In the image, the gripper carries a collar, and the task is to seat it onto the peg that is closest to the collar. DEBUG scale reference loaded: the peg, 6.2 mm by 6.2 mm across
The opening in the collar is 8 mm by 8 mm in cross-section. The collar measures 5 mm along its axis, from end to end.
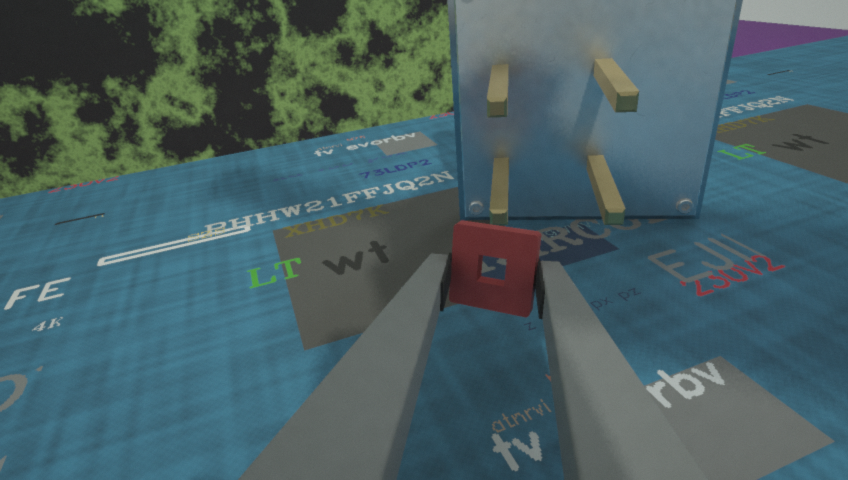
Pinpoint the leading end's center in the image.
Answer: (495, 265)
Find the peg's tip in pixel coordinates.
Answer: (498, 218)
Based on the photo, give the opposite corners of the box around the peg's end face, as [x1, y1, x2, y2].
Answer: [492, 213, 504, 224]
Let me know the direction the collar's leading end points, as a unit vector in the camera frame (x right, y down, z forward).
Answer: [0.38, -0.24, 0.89]
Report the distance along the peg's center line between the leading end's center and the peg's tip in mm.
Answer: 34.6 mm
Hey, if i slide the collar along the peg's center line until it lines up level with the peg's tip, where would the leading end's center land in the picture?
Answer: (498, 211)
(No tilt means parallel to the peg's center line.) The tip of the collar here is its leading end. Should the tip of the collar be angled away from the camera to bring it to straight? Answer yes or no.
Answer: no
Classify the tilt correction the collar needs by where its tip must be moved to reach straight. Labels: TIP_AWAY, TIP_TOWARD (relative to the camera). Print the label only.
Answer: TIP_TOWARD
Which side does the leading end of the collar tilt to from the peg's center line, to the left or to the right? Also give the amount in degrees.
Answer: 14° right
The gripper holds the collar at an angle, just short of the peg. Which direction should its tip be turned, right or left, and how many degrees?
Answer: Left, 14 degrees
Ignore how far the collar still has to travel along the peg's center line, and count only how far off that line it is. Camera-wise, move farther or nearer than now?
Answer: Farther
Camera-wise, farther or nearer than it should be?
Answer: Nearer
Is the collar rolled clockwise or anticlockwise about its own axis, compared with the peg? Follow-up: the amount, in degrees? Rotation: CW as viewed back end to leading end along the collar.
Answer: 4° clockwise
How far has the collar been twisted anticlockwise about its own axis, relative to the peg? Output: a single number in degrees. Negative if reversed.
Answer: -4
